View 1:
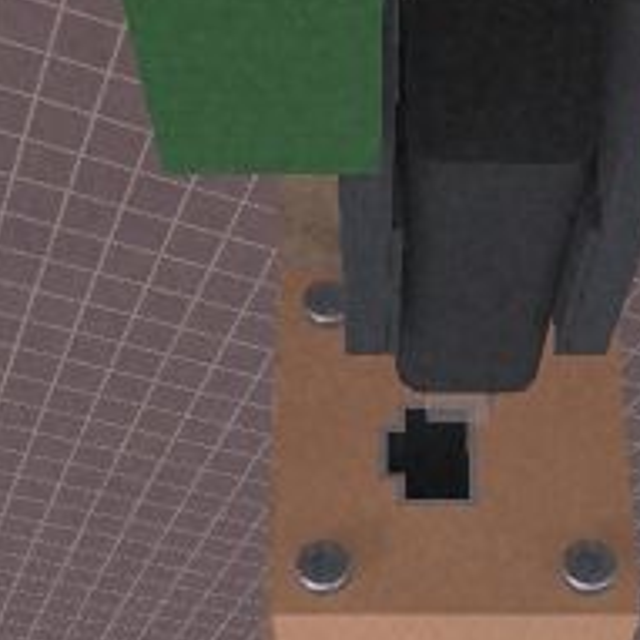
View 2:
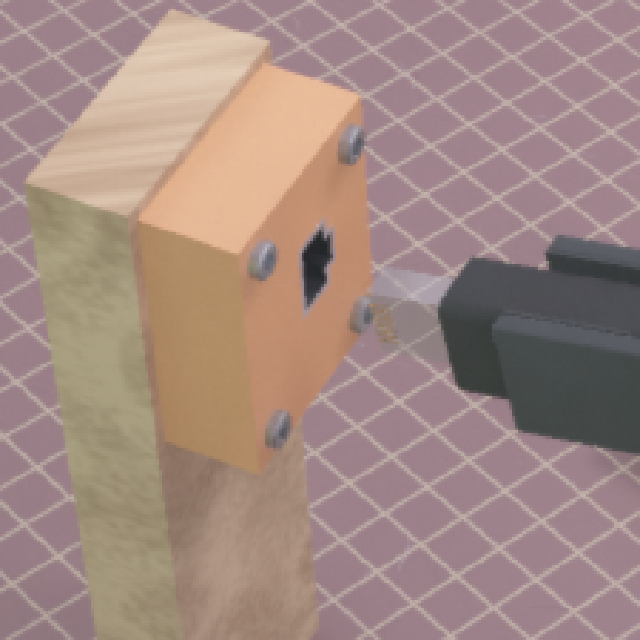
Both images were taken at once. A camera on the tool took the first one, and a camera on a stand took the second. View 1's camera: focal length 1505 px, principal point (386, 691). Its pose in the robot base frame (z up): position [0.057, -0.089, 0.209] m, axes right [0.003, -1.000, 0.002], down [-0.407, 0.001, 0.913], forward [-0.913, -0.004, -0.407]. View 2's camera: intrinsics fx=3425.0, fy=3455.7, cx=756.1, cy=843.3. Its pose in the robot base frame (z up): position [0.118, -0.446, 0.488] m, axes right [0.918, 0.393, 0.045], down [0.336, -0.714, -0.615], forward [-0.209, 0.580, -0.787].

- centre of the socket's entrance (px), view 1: (437, 453)
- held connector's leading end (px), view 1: (457, 373)
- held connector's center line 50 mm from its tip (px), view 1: (494, 90)
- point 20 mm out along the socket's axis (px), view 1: (443, 346)
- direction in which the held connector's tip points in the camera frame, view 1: [-0.01, 0.22, 0.98]
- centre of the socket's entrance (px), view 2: (314, 267)
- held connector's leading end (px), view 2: (381, 308)
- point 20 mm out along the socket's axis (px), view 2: (427, 306)
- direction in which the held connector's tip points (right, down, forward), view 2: [-0.91, -0.21, 0.36]
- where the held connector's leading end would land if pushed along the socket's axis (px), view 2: (309, 283)
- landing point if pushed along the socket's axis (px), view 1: (452, 439)

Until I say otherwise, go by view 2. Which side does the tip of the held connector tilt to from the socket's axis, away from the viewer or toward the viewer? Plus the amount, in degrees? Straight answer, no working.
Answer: away, 8.6°

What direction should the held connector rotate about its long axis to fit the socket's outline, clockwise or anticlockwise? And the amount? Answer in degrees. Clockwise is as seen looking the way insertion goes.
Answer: 0.0°

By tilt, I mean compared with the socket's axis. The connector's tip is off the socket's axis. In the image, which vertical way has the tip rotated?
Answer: Down

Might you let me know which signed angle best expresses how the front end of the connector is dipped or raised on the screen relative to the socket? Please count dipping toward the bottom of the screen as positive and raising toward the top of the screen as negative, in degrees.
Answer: +7.4°

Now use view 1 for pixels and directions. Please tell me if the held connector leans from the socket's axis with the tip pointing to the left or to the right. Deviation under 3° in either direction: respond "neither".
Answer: neither
